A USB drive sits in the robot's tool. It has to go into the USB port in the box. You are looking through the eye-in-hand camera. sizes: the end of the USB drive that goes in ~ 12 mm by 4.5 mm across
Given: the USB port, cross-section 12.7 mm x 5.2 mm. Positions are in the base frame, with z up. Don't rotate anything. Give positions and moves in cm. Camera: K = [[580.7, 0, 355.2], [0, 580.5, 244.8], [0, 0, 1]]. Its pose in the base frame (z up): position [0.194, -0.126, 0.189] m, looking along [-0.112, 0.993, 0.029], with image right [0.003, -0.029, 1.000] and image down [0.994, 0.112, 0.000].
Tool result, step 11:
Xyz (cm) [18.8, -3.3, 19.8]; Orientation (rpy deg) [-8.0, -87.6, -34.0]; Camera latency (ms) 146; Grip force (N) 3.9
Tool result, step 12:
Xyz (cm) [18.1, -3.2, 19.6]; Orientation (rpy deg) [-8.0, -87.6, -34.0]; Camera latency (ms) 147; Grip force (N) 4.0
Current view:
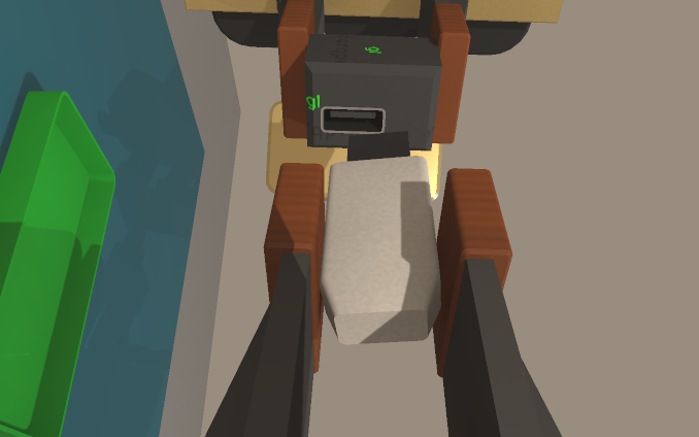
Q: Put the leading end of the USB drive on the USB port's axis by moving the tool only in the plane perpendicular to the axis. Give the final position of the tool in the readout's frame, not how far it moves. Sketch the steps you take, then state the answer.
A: Now at [18.1, -3.2, 19.6]
Move by [0.0, 0.1, -0.5]
x: 18.1 + 0.0 = 18.1
y: -3.2 + 0.1 = -3.1
z: 19.6 - 0.5 = 19.1
Answer: [18.1, -3.1, 19.1]
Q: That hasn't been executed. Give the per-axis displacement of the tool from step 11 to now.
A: [-0.7, 0.1, -0.2]
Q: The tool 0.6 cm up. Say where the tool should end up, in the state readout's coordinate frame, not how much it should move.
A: [18.1, -3.2, 20.2]
